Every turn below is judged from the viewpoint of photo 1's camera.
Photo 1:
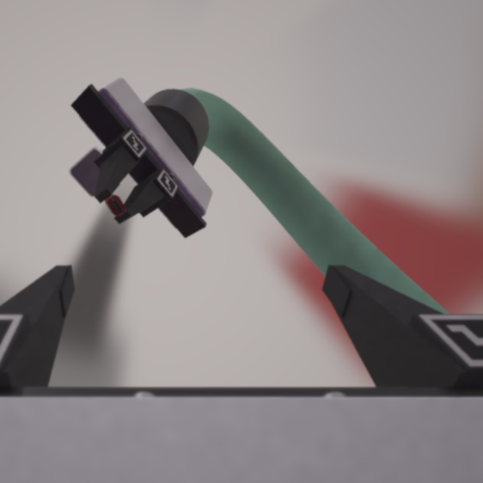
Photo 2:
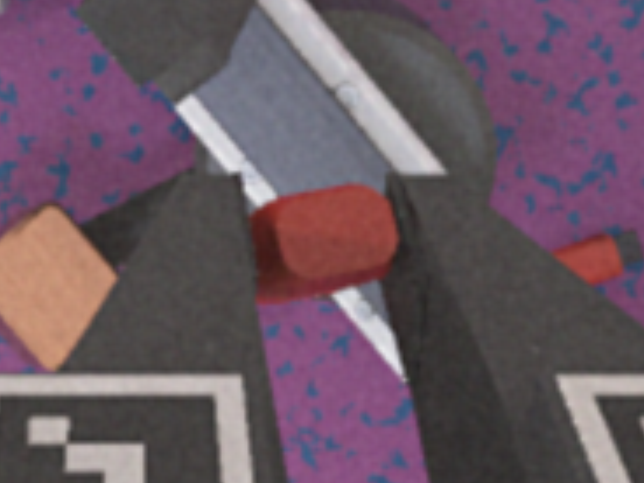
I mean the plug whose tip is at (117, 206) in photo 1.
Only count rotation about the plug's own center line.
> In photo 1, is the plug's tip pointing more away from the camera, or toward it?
toward
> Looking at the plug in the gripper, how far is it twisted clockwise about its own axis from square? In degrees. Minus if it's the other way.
10
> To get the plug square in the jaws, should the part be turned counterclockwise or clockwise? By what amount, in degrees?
counterclockwise, 10°
